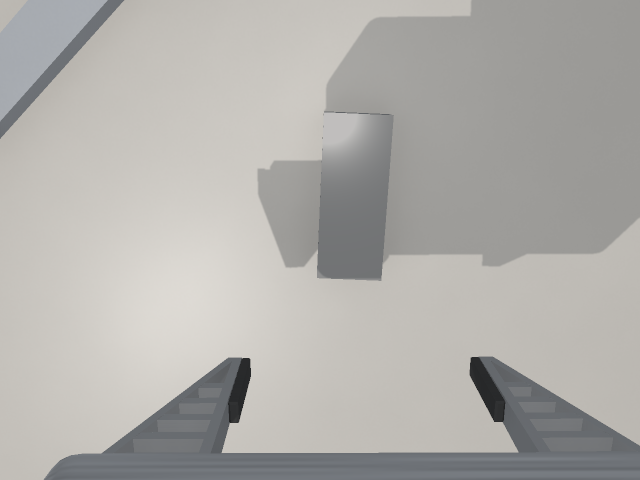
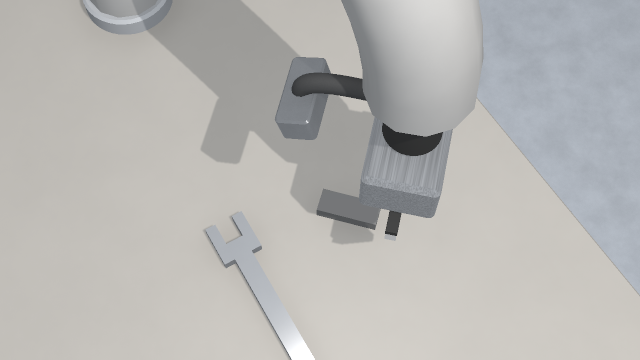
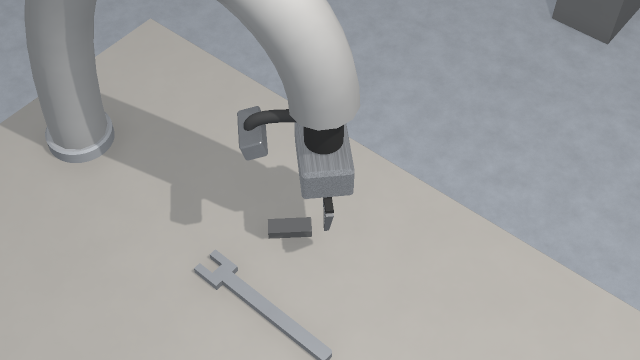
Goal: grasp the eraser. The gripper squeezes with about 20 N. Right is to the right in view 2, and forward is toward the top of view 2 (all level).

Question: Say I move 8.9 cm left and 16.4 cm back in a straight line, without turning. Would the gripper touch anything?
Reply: No
